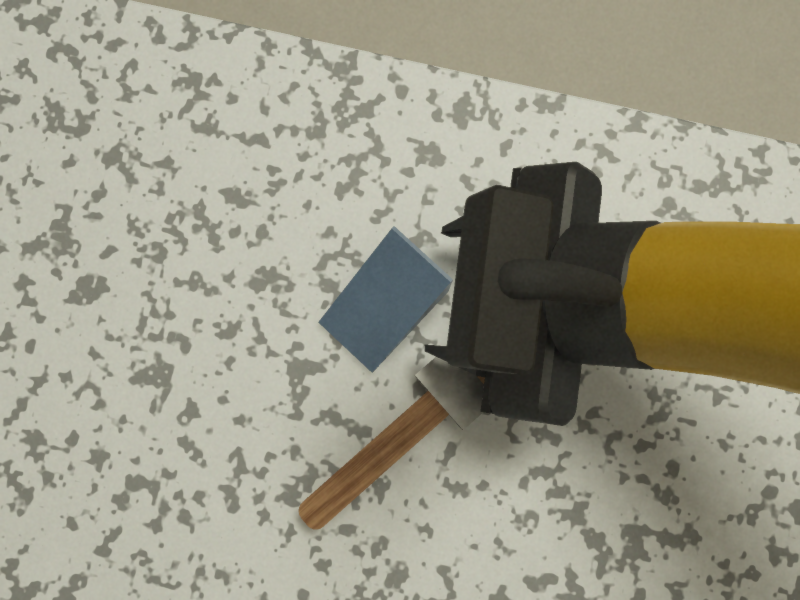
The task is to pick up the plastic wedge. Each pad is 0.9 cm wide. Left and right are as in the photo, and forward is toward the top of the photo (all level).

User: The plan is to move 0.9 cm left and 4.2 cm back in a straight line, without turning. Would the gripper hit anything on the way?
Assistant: Yes.
